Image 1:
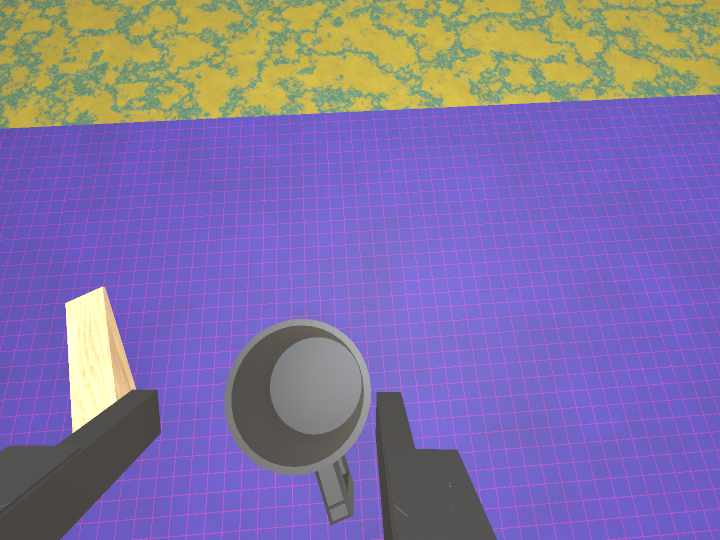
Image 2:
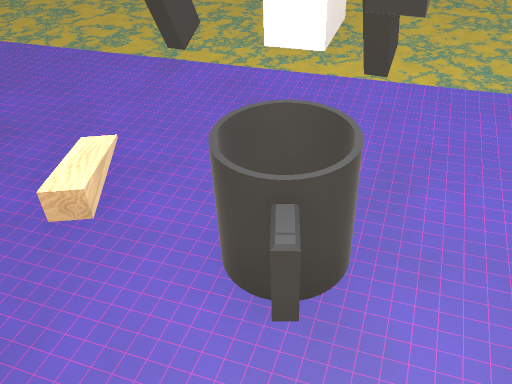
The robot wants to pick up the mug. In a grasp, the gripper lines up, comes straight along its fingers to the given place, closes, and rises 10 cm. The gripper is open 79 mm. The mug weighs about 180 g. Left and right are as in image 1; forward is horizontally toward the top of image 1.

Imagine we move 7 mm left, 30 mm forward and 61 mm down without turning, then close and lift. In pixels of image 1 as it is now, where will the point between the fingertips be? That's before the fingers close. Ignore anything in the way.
[288, 341]

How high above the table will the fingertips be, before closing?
61 mm

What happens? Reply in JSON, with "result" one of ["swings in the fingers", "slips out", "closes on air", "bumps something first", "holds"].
{"result": "bumps something first"}
